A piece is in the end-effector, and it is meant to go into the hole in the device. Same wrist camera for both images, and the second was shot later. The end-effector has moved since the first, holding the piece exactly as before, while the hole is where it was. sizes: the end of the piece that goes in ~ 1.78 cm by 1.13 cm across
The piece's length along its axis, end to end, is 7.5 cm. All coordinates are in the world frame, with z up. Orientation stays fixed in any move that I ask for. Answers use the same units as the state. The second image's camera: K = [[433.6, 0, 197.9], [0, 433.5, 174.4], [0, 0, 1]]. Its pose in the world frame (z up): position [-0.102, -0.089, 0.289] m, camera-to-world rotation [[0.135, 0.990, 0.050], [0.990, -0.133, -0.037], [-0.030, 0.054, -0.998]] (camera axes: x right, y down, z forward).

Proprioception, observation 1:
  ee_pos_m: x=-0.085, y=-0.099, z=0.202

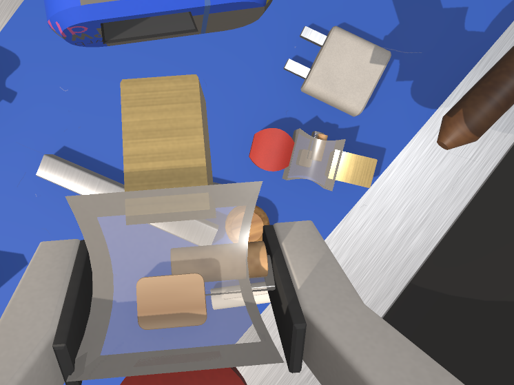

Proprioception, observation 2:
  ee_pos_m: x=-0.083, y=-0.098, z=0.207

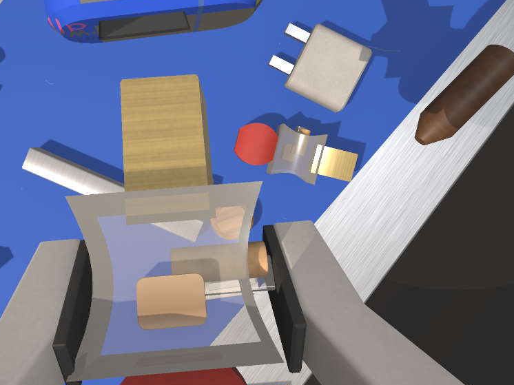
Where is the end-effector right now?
x=-0.083, y=-0.098, z=0.207
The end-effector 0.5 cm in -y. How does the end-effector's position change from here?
x=0.000, y=-0.005, z=0.000
